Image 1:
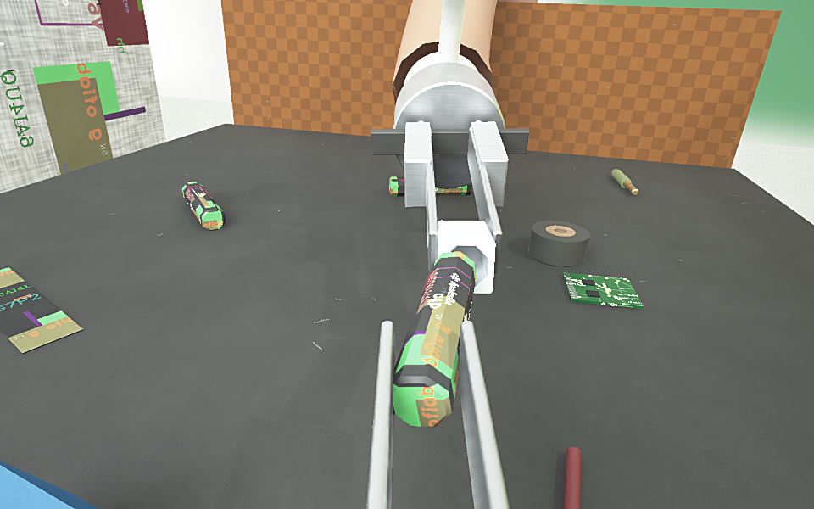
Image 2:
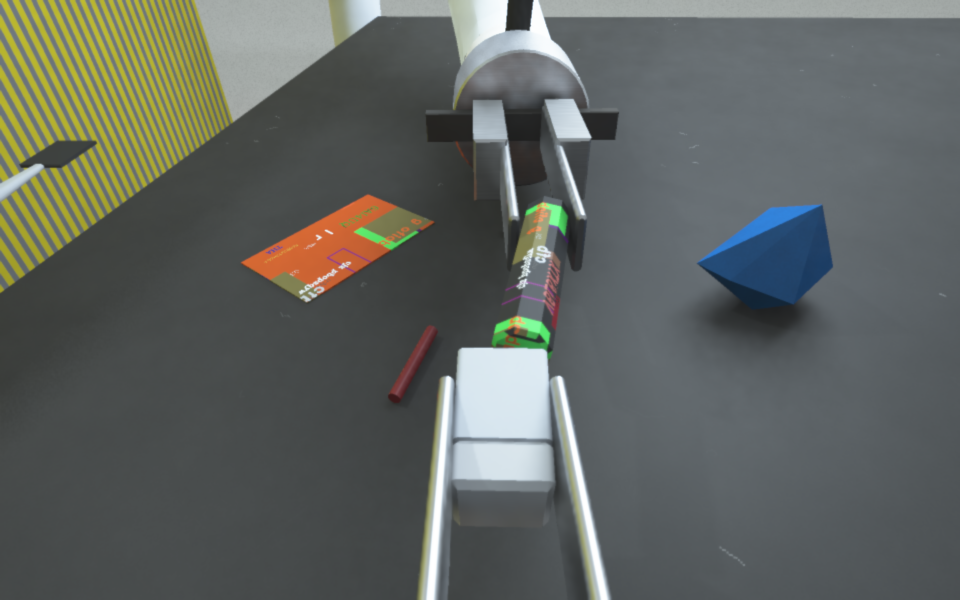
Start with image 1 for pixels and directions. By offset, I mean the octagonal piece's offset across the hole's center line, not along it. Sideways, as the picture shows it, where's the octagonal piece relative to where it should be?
Too far left
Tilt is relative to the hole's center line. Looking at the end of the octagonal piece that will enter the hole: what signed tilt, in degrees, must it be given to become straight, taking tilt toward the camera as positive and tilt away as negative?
-7°
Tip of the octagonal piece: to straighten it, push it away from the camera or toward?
Away
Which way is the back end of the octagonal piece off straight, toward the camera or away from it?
Away from the camera, by 7°.
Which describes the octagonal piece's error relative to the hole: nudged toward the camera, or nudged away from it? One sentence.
It's nudged toward the camera.
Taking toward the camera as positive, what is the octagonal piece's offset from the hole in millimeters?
1.8 mm
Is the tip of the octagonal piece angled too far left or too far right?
Too far right
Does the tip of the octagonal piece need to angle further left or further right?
Further left
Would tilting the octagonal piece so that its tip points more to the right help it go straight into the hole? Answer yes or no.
no
